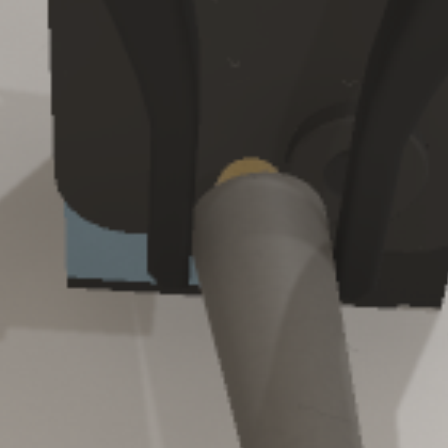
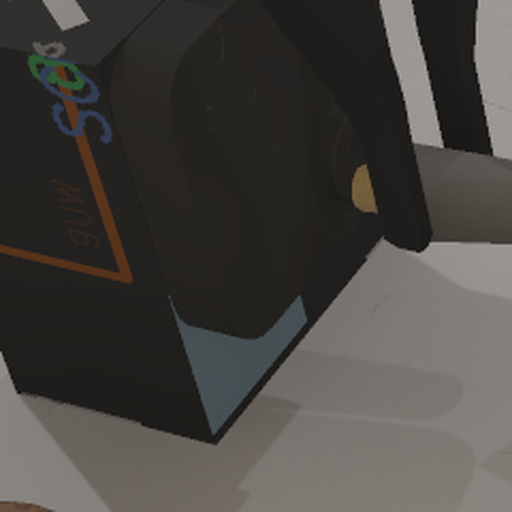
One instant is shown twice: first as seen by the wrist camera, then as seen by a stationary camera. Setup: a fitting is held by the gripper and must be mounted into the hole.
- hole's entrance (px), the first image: (358, 175)
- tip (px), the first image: (248, 180)
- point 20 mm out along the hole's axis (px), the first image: (366, 313)
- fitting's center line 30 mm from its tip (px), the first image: (296, 420)
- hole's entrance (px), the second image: (363, 151)
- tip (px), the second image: (360, 186)
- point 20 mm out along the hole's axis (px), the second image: (490, 178)
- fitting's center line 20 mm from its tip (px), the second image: (501, 201)
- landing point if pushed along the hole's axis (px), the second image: (313, 176)
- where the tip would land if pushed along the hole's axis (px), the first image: (249, 133)
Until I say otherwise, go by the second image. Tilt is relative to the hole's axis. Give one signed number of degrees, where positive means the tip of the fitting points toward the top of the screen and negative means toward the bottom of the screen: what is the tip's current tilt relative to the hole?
-5.9
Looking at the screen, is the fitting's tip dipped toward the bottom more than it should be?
Yes
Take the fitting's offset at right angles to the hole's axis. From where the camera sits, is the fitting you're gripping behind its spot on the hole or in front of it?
In front
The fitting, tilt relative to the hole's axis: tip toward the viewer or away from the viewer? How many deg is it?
toward, 6.2°
